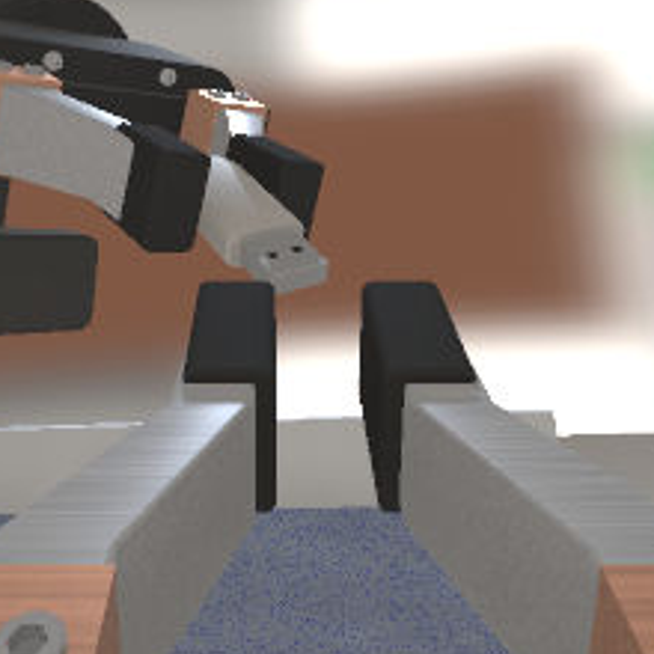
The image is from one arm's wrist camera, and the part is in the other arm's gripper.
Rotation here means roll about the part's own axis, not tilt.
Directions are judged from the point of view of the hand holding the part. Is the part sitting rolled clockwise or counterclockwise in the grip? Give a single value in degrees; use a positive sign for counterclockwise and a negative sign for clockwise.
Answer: -14
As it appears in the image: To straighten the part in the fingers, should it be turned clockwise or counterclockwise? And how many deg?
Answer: 14° clockwise
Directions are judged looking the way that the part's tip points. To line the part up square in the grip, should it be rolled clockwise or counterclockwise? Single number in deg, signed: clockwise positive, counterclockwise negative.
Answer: -14
